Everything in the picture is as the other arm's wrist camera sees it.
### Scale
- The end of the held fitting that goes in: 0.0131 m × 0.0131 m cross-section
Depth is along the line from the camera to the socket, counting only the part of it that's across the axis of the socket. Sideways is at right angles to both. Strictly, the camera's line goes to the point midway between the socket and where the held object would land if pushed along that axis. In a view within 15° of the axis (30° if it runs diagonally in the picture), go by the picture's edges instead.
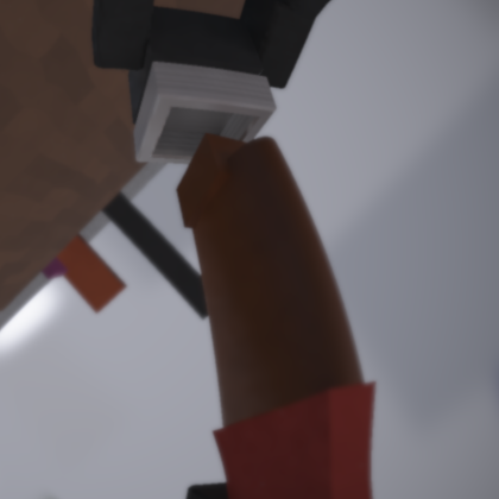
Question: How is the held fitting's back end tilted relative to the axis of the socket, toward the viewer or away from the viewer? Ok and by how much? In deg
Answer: Toward, 16 degrees
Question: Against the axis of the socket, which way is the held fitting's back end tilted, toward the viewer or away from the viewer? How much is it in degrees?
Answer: Toward, 16 degrees
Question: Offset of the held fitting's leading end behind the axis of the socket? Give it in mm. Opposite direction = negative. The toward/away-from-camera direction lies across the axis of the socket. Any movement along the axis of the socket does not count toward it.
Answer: 3.4
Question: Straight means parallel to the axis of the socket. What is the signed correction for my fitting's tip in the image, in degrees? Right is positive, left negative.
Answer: 7°
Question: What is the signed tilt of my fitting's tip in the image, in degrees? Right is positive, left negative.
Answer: -7°
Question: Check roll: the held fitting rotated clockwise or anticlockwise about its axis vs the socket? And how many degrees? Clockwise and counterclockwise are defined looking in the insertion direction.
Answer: Clockwise, 8 degrees
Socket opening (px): (202, 137)
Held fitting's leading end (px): (222, 167)
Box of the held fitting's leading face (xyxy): [177, 132, 269, 195]
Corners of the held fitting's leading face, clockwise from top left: (205, 132), (269, 148), (236, 195), (177, 185)
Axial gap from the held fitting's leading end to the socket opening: 4.3 mm
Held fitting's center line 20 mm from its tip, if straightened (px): (238, 283)
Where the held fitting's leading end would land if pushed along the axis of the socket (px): (218, 145)
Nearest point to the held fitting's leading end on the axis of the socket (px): (206, 159)
